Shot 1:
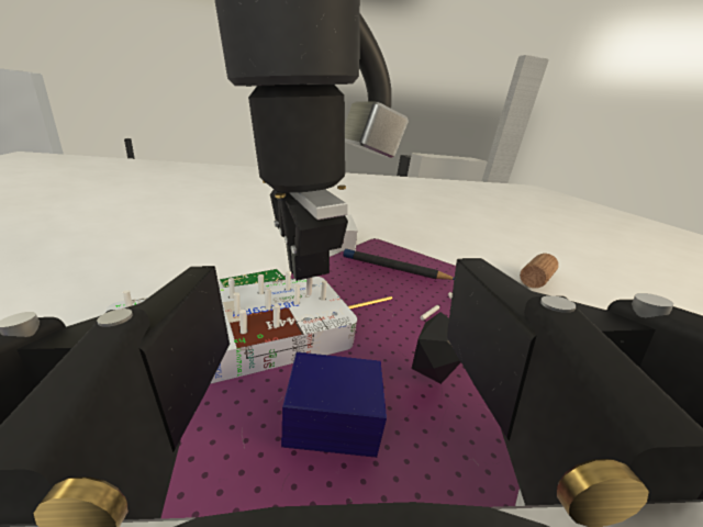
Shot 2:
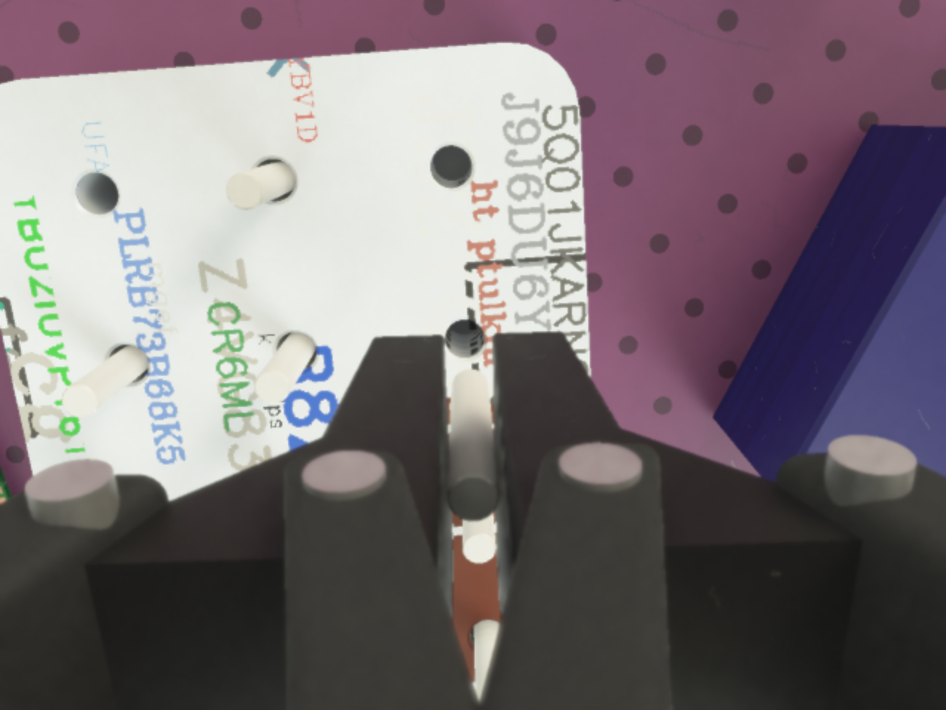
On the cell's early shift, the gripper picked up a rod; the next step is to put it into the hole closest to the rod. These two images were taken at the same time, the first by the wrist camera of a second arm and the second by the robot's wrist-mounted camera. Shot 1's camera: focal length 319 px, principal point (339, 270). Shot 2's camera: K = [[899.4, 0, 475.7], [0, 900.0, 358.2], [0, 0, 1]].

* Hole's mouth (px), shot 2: (464, 339)
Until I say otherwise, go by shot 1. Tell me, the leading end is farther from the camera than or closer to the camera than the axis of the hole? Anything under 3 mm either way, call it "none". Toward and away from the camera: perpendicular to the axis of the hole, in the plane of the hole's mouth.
none
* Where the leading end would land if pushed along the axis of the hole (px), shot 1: (306, 319)
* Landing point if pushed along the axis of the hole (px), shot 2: (468, 339)
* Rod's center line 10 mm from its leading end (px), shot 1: (309, 281)
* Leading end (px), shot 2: (470, 386)
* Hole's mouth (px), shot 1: (306, 318)
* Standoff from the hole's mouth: 21.2 mm
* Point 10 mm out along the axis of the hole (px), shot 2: (464, 359)
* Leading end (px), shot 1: (308, 294)
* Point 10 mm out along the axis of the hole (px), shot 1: (307, 307)
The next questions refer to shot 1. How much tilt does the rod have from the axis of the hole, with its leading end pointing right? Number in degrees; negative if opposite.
0
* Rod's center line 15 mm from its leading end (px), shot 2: (471, 434)
